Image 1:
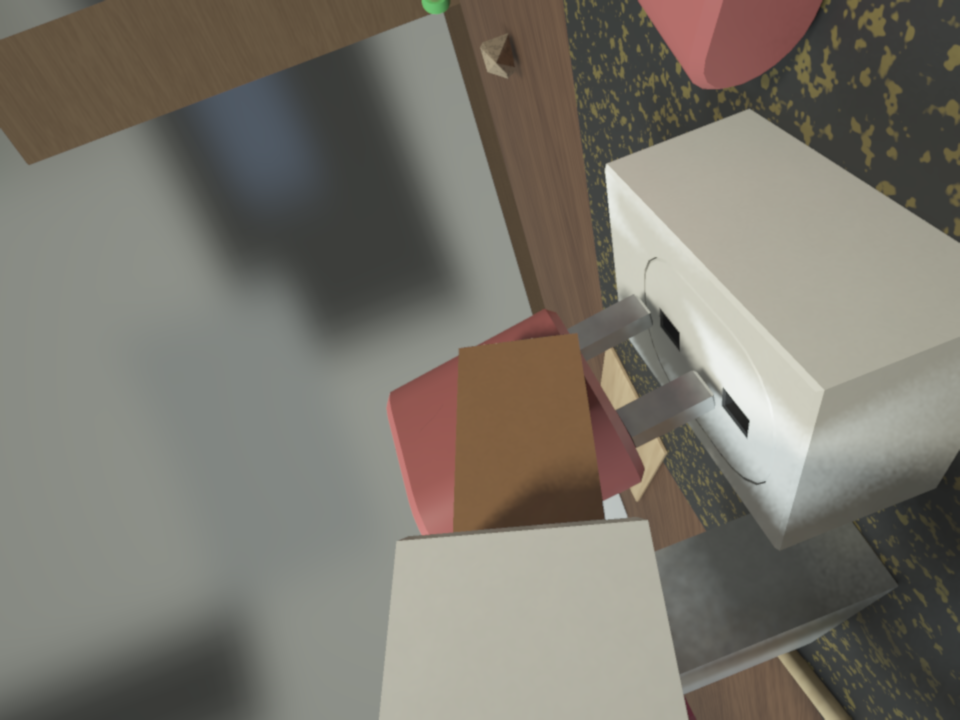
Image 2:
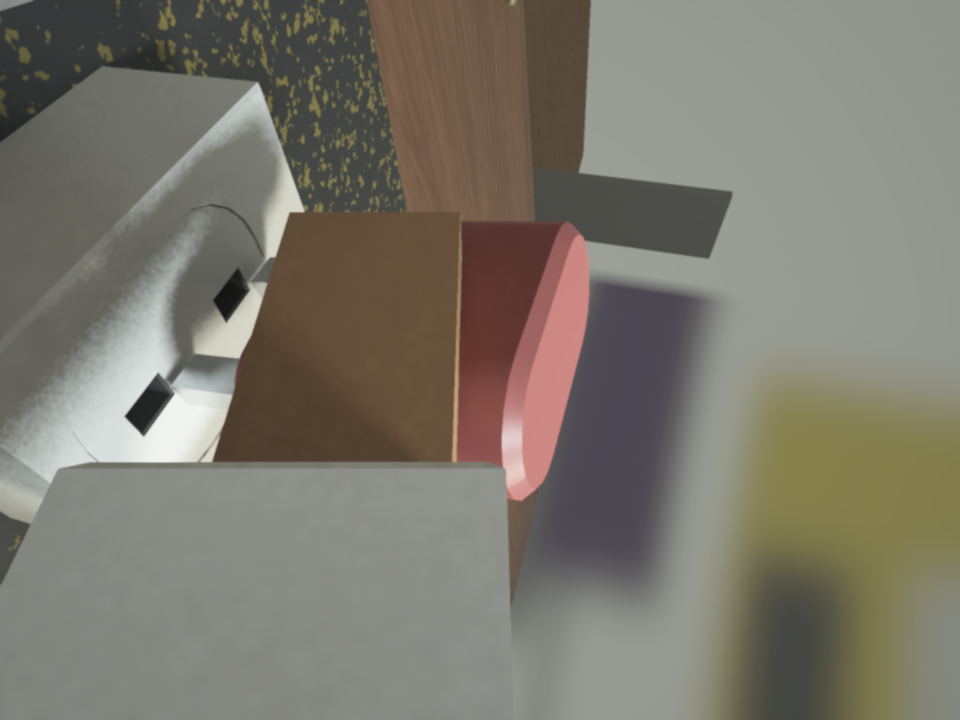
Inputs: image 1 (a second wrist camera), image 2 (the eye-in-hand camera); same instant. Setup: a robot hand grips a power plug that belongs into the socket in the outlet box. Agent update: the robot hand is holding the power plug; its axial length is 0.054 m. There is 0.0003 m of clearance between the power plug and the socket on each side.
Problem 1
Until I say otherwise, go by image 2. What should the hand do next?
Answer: Tilt the power plug's tail end 5° down in the image and 8° away from the camera, pivoting on its tip. Shift the power plug 4.3 mm down in the image and 4.3 mm towards the camera. Then guide it straight in.
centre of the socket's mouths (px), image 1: x=699, y=367
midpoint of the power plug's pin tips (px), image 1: x=673, y=345
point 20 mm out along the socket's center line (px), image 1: x=595, y=408
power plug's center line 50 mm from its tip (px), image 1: x=436, y=468
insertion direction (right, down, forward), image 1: [0.93, -0.36, 0.02]
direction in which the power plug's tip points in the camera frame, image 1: [0.88, -0.47, -0.10]
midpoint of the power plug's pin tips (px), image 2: x=228, y=324
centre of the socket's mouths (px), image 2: x=194, y=346
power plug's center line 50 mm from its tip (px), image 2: x=533, y=350
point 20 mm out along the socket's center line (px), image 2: x=312, y=371
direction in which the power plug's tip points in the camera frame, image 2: [-0.93, -0.09, 0.35]
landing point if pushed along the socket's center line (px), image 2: x=218, y=322
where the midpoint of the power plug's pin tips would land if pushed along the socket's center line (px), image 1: x=683, y=342
